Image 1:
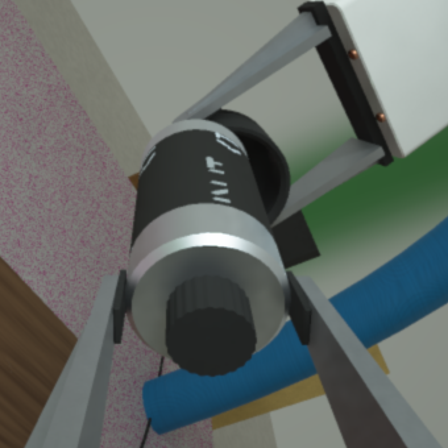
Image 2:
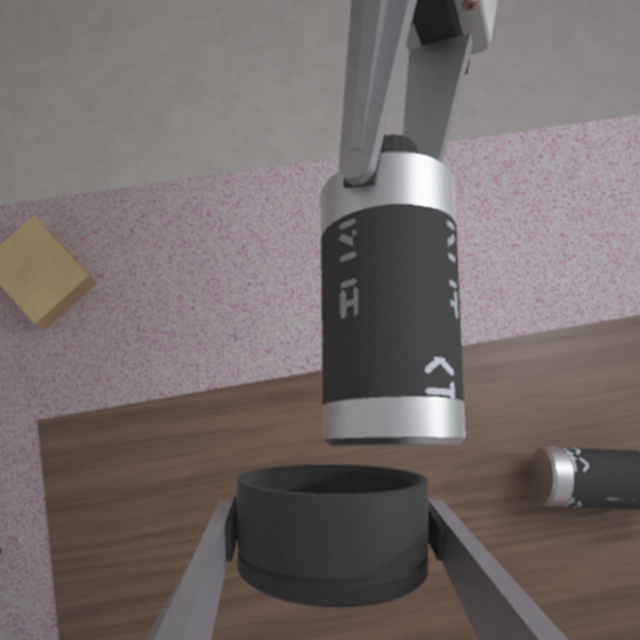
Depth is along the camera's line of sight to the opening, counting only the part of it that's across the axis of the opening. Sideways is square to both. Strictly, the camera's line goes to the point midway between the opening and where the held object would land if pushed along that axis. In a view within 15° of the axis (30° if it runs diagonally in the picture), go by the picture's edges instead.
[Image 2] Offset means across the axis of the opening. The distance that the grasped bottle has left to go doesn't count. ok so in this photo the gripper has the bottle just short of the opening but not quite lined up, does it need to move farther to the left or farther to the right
farther to the left
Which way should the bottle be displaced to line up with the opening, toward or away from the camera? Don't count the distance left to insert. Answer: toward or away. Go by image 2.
toward
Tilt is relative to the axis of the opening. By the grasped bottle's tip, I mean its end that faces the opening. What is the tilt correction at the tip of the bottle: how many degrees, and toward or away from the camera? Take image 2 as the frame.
6° away from the camera
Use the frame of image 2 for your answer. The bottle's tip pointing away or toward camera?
toward
